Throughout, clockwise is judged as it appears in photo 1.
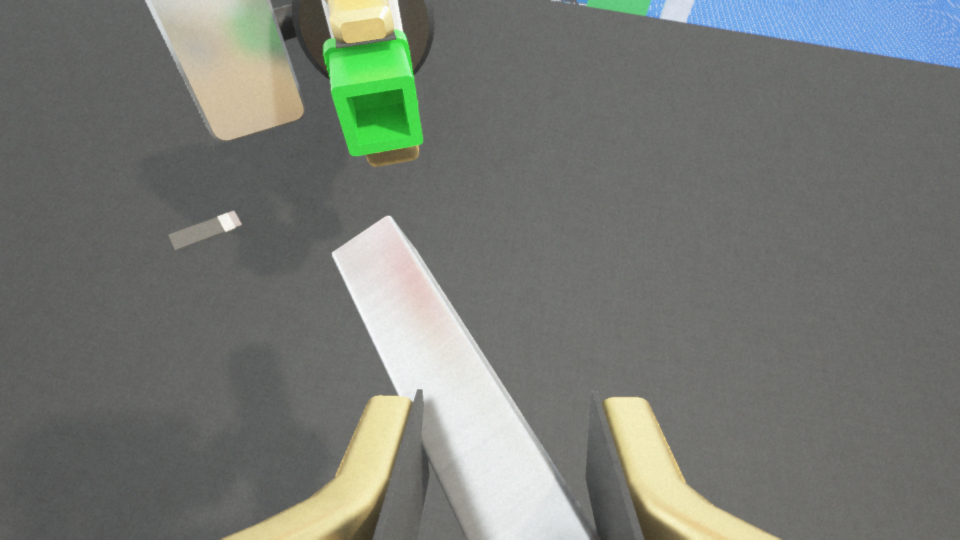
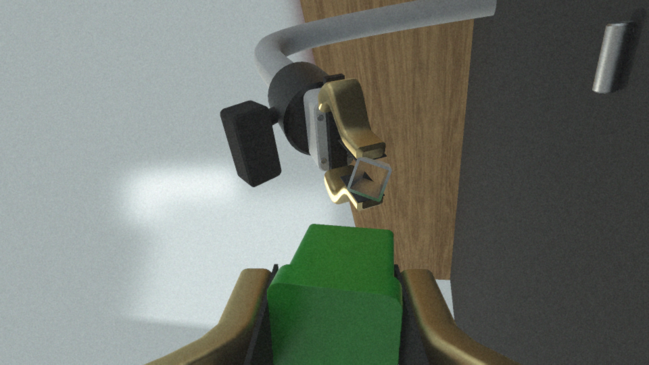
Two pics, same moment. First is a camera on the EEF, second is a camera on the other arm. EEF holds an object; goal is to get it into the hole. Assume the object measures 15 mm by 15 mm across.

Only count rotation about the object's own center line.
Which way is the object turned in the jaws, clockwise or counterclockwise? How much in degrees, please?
counterclockwise, 17°
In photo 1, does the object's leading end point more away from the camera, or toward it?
away
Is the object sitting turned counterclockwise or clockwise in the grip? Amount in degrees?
counterclockwise, 17°
